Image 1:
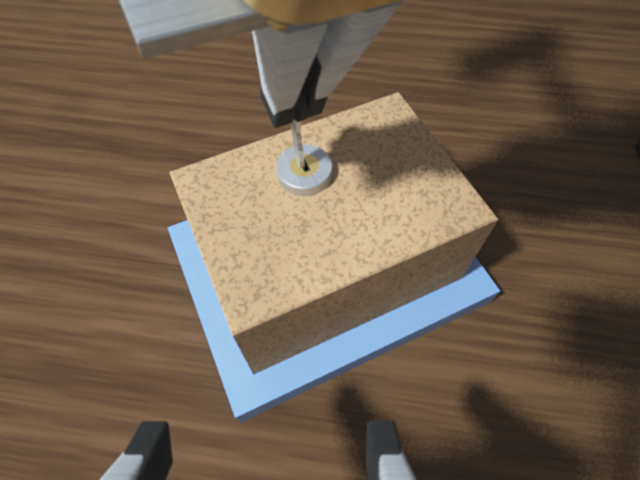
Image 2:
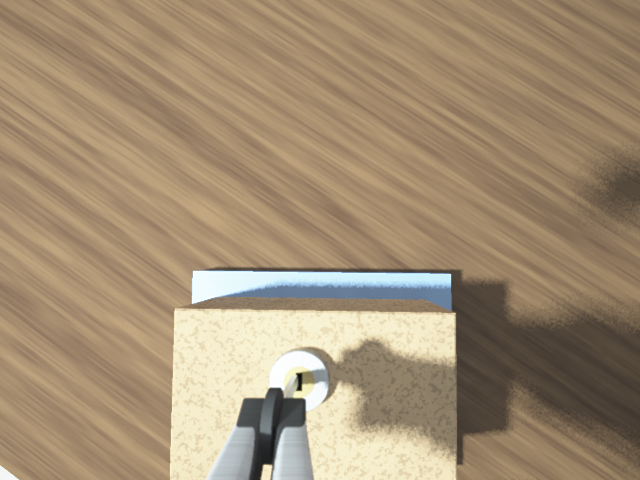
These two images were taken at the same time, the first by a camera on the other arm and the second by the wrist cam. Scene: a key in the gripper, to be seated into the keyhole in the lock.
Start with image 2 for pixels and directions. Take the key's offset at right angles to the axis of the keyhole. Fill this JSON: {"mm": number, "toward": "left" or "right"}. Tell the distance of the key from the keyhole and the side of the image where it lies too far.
{"mm": 1.3, "toward": "left"}
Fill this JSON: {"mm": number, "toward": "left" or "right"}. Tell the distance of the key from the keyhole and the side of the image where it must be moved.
{"mm": 1.3, "toward": "right"}
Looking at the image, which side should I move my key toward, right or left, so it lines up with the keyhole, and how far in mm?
Right, 1.3 mm
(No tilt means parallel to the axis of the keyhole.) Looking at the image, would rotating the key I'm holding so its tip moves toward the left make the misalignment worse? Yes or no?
No
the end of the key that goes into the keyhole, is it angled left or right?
right
